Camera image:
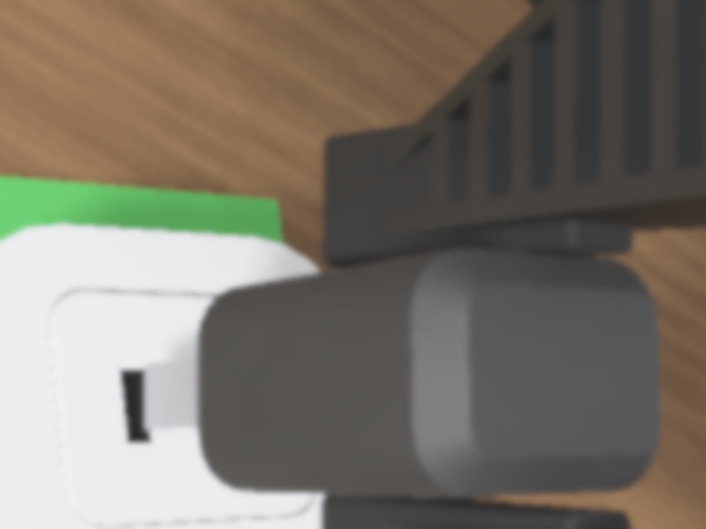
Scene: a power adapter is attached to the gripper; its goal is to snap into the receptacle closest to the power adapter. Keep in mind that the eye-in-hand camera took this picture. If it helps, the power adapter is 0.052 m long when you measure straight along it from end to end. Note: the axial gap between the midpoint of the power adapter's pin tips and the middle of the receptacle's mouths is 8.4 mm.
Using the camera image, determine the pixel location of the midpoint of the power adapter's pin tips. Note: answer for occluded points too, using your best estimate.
[208, 396]
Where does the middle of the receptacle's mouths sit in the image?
[190, 405]
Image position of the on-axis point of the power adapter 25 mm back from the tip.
[354, 386]
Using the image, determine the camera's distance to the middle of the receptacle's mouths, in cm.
17.7 cm
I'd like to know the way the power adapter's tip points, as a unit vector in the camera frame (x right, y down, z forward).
[-0.61, 0.05, 0.79]
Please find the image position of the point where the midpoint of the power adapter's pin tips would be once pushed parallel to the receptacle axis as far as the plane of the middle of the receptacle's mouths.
[165, 414]
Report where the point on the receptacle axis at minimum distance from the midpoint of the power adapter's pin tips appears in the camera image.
[234, 387]
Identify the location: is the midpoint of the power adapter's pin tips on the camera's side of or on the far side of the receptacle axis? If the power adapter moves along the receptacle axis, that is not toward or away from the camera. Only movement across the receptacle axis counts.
camera's side
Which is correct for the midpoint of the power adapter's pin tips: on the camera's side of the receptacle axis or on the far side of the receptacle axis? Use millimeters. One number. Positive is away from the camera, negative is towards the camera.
-3
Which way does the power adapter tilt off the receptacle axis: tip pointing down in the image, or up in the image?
up
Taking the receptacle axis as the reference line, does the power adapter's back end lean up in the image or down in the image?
down
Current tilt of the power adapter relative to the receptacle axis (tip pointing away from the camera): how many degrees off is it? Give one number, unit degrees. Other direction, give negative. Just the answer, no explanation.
6
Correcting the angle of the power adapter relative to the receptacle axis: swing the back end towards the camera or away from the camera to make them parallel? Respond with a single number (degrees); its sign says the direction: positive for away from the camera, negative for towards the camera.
6
